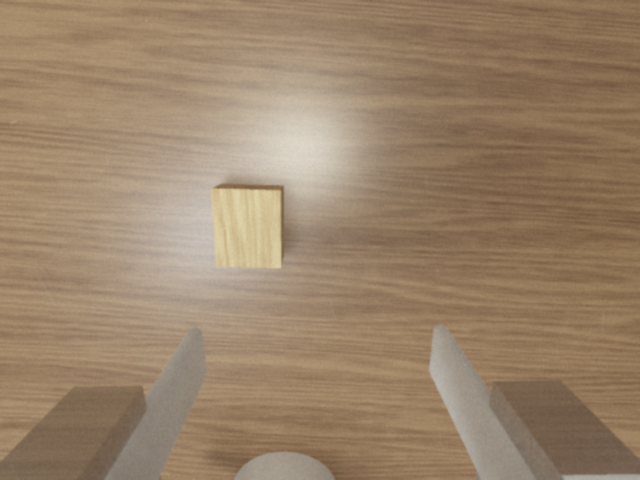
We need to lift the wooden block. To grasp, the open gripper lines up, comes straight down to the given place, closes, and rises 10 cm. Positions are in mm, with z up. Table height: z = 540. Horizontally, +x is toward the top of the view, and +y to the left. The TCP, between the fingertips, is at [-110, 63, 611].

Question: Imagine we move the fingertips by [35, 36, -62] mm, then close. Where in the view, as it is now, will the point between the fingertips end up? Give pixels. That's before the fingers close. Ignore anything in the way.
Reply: [237, 200]

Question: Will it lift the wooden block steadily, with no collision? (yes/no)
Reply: yes
